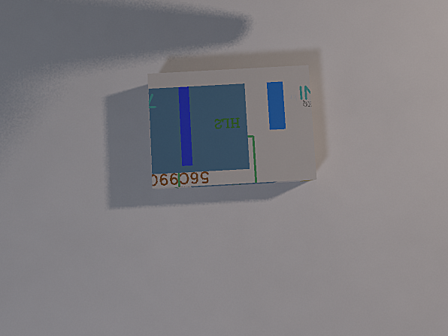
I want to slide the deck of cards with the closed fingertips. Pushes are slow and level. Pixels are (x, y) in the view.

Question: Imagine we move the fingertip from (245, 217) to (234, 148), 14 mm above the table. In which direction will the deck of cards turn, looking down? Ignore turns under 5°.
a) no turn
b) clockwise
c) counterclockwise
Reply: a
